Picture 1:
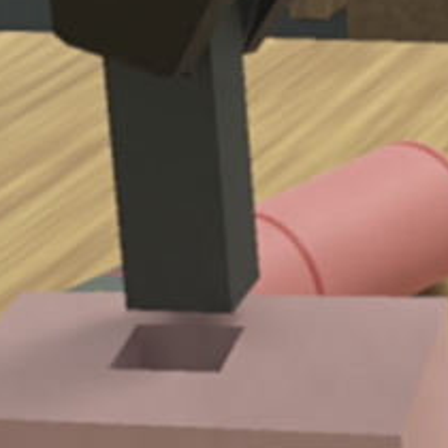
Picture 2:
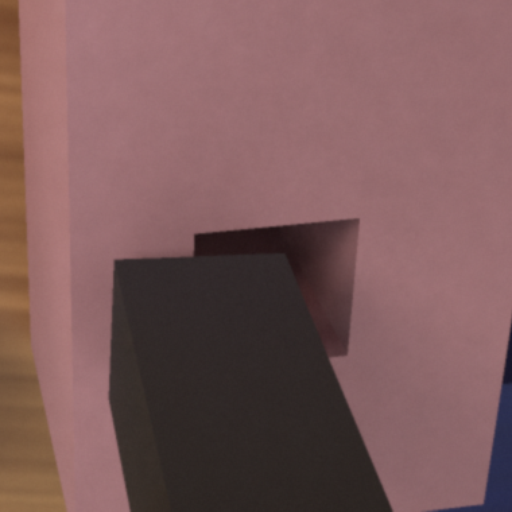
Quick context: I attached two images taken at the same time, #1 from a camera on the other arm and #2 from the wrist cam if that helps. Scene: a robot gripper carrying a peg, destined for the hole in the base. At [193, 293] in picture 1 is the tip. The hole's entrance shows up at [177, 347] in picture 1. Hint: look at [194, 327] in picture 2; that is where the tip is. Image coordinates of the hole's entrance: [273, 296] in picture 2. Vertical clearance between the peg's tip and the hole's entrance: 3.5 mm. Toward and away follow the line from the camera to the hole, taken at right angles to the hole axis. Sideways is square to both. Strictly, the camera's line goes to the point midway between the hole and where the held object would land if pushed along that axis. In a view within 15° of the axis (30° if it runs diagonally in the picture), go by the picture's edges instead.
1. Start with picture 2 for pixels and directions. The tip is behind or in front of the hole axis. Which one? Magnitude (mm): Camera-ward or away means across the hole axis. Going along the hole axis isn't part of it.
In front, 2.9 mm
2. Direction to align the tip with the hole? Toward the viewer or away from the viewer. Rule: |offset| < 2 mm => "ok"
Away
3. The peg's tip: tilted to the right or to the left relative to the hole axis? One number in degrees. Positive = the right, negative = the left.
3
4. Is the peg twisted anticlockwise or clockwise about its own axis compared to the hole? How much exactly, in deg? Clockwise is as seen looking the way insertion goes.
Clockwise, 2°
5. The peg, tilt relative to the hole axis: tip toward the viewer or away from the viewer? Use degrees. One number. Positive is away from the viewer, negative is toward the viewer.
1
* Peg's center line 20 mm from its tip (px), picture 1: [178, 119]
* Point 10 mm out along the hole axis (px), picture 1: [168, 261]
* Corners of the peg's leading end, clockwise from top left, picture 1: [157, 274], [260, 277], [232, 314], [125, 310]
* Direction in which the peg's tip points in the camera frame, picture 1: [0.12, 0.96, 0.25]
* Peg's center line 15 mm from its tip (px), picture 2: [236, 468]
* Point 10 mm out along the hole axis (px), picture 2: [313, 379]
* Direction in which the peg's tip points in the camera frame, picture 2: [-0.09, -0.47, 0.88]
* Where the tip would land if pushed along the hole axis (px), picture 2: [183, 299]
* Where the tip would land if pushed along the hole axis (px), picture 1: [196, 323]
